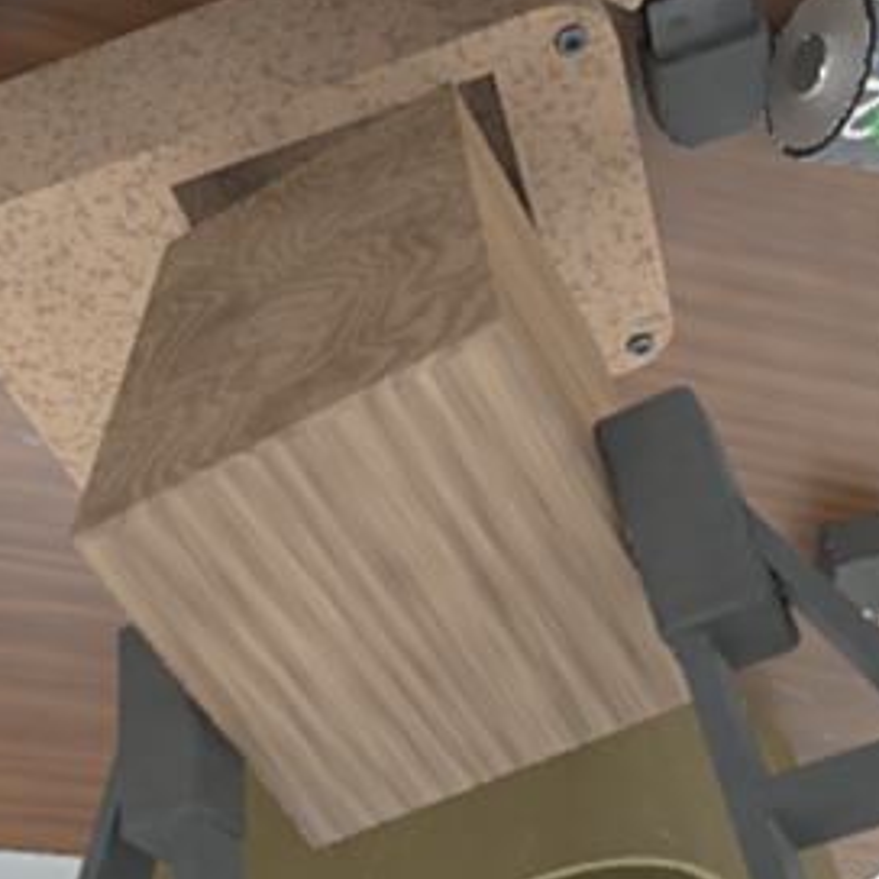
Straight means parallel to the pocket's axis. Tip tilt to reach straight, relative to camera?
19° toward the camera.
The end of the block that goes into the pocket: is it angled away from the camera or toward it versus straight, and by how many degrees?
Away from the camera, 19°
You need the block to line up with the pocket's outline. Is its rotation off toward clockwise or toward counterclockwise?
It's off toward counterclockwise.
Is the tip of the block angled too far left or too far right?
Too far right
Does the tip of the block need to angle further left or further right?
Further left
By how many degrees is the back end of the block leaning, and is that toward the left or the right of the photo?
4°, toward the left.
